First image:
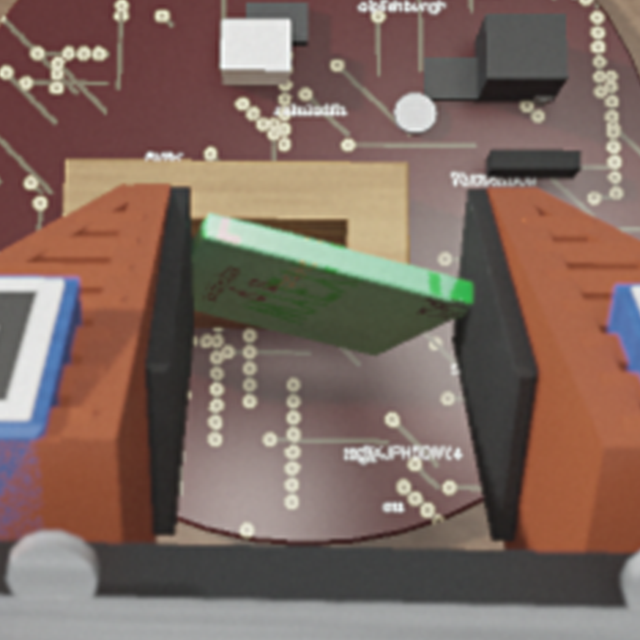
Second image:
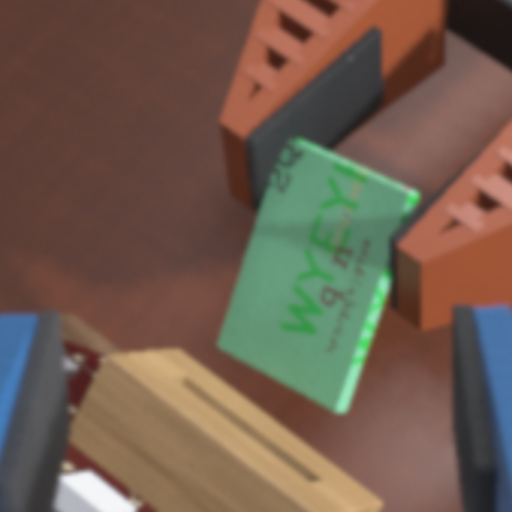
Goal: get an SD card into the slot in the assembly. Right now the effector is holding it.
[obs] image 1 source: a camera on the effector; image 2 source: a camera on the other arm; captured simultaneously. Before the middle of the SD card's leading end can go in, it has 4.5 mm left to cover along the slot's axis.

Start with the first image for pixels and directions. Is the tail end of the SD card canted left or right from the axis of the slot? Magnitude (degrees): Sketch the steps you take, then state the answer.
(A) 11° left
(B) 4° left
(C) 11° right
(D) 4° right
Leading end at (270, 320)
30 mm back along its center line: (340, 265)
If it were straight, that would be at (272, 257)
The difference has a component of 68.1 px right
At about 11.83 px/mm, that's 68.1 / 11.83 = 5.8 mm
Its tail end leans asin(5.8 / 30) = 11° that way, so its leading end points left
Final answer: C

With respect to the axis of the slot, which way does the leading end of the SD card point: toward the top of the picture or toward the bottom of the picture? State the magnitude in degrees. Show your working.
Leading end at (270, 320)
30 mm back along its center line: (340, 265)
If it were straight, that would be at (272, 257)
The difference has a component of 6.8 px toward the bottom of the picture
At about 11.52 px/mm, that's 6.8 / 11.52 = 0.6 mm
Its tail end leans asin(0.6 / 30) = 1° that way, so its leading end points toward the top of the picture
Final answer: 1° up

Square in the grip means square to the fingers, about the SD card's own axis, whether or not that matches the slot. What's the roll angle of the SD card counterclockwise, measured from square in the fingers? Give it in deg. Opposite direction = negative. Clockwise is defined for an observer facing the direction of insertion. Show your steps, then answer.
Across its leading end, its midline runs from (161, 292) to (377, 347)
Square in the fingers, that would run from (158, 315) to (379, 325)
So it's rolled about 12° clockwise
Final answer: -12

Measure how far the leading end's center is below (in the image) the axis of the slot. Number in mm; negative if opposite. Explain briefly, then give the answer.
Leading end at (270, 320), slot at (235, 232)
Gap along the axis ≈ 4.5 mm
Pushed straight in, it lands at (270, 327)
Its miss has a component of 94.7 px toward the bottom of the picture
Scale that way ≈ 8.82 px/mm
Offset = 94.7 / 8.82 = 10.7 mm
Final answer: +10.7

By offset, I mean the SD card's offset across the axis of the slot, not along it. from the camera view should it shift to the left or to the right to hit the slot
to the left

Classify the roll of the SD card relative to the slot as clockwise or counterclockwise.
Clockwise
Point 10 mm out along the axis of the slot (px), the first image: (233, 209)
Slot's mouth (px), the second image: (246, 428)
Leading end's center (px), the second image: (279, 379)
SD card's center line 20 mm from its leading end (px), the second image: (323, 246)
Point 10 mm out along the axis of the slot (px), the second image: (279, 366)
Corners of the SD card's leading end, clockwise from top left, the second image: (216, 347), (226, 347), (345, 413), (335, 412)
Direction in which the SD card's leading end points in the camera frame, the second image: [-0.33, 0.92, 0.23]
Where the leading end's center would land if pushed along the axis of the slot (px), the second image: (265, 405)
